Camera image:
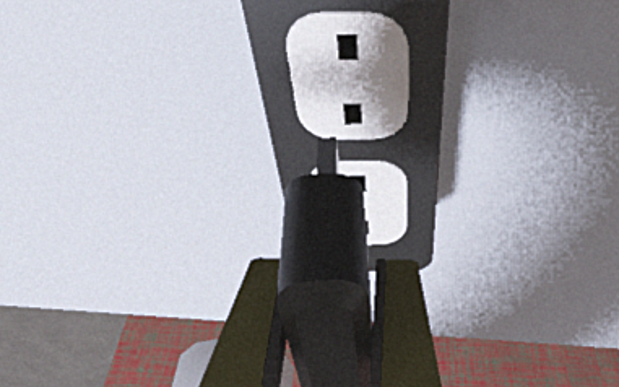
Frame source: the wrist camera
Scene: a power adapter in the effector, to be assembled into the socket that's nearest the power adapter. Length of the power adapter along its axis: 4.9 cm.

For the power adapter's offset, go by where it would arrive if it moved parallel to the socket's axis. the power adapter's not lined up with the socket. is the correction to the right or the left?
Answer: to the right

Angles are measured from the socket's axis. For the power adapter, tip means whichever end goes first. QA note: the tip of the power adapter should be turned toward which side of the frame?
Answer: Right
